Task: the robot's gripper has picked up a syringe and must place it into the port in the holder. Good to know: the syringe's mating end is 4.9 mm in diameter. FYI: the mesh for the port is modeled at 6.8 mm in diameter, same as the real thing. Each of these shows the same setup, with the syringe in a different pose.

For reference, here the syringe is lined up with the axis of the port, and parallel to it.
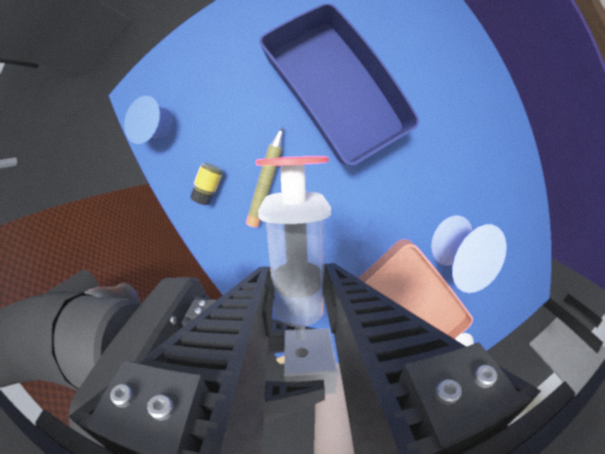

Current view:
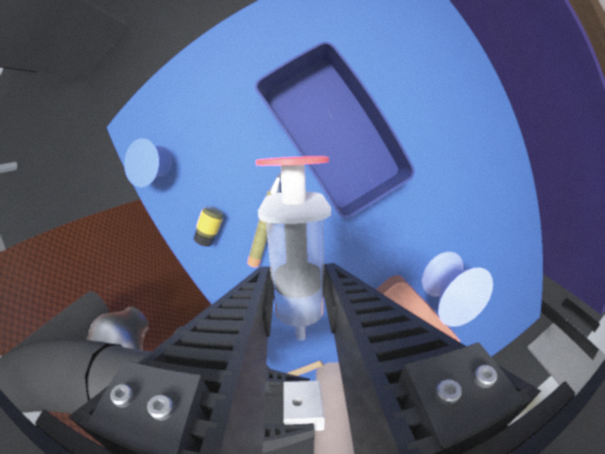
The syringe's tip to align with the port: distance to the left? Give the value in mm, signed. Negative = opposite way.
4.7

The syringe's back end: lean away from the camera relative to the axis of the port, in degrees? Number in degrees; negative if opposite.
0.0

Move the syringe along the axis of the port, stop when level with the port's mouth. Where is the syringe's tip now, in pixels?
(304,401)

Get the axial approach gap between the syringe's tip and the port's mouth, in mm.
62.5 mm

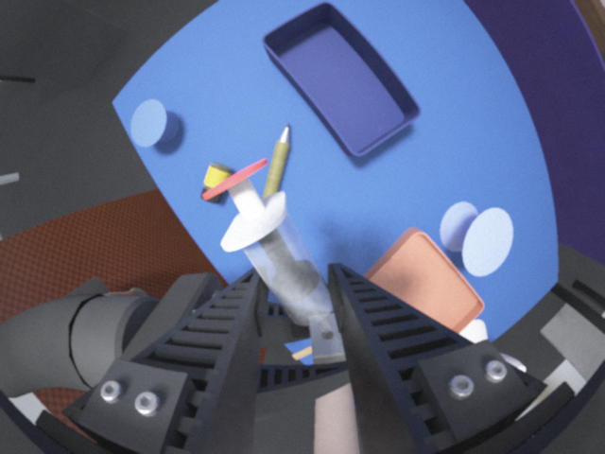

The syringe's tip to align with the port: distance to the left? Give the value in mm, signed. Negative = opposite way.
-0.1

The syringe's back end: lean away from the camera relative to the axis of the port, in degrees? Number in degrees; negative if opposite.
-6.3

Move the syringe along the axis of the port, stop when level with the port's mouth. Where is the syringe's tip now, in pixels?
(327,340)

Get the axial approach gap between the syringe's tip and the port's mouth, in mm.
7.4 mm

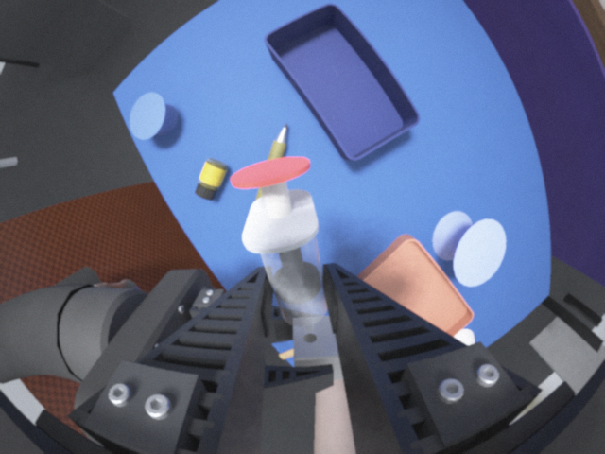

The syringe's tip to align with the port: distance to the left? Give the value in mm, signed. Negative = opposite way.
0.0

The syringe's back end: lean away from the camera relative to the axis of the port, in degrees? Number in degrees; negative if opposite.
-11.2

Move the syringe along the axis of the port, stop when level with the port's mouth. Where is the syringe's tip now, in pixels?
(310,338)

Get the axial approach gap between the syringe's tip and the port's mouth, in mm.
6.3 mm

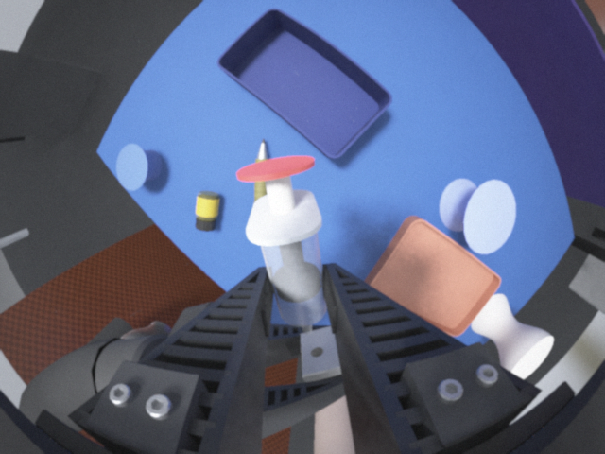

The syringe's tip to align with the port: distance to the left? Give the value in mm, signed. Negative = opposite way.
-0.4

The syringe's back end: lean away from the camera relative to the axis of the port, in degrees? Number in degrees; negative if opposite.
-10.2

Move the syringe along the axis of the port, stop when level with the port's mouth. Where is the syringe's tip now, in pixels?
(315,349)

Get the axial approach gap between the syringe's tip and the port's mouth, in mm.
14.1 mm

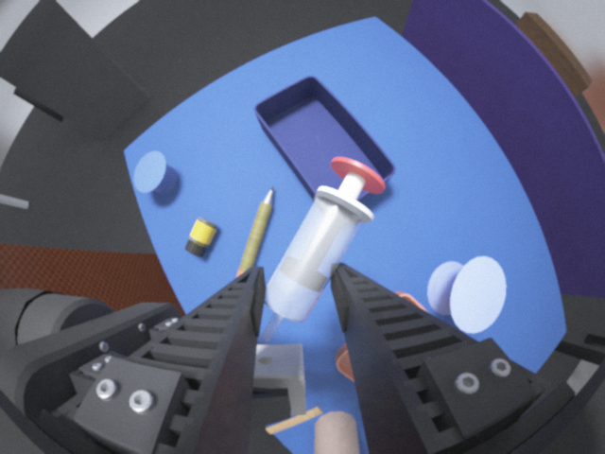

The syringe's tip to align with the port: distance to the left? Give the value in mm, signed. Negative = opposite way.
0.6

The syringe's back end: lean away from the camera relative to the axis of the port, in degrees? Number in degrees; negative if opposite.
-8.7

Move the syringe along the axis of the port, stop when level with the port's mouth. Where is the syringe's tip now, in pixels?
(266,358)

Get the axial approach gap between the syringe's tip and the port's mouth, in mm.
9.7 mm

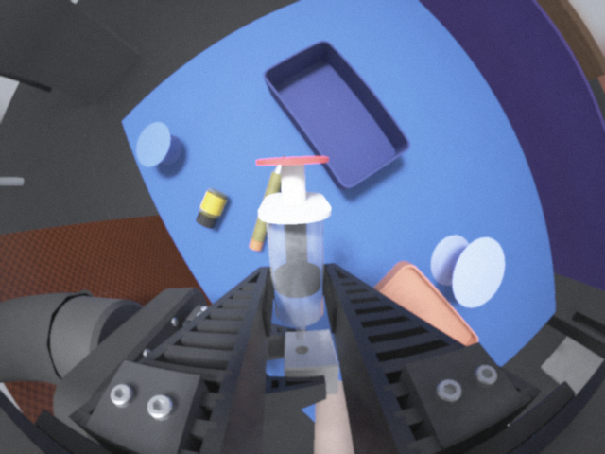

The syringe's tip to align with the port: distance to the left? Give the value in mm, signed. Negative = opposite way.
-0.1

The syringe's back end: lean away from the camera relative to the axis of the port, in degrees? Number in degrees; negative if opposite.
-10.2

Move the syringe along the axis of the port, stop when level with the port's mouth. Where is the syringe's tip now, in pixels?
(301,351)

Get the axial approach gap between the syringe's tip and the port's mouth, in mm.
8.7 mm
